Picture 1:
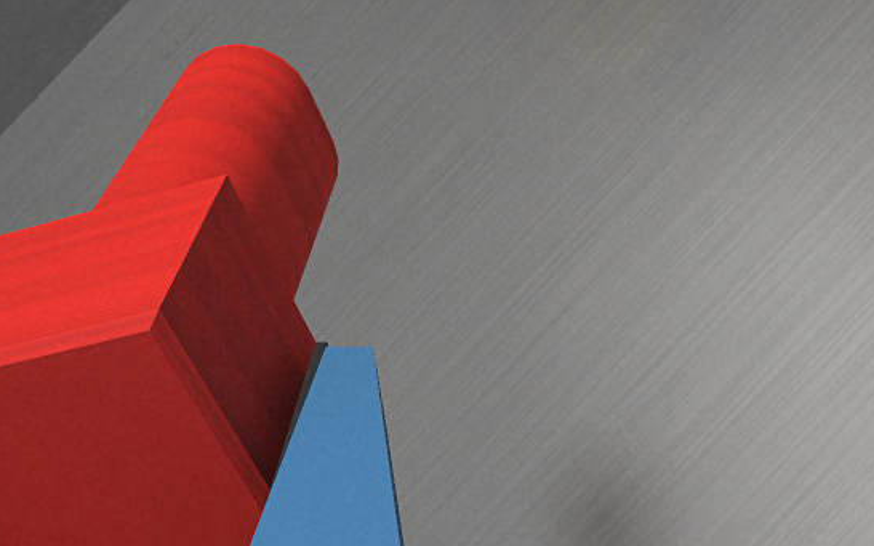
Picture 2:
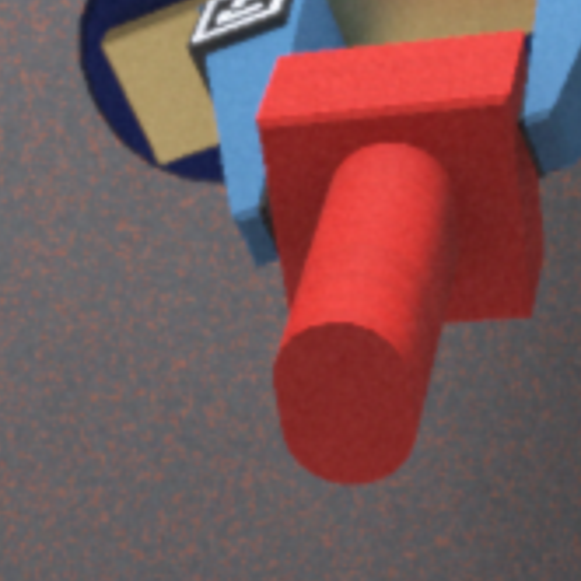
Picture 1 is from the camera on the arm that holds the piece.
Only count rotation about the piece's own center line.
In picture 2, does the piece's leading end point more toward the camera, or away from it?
Toward
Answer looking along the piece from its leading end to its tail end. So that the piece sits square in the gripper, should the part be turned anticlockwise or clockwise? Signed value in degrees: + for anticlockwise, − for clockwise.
14.4
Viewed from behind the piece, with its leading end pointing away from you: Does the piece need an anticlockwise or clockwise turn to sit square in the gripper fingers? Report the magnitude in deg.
Clockwise, 14.4°
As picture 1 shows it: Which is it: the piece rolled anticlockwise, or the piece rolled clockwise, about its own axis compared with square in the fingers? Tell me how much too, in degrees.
Anticlockwise, 14.4°
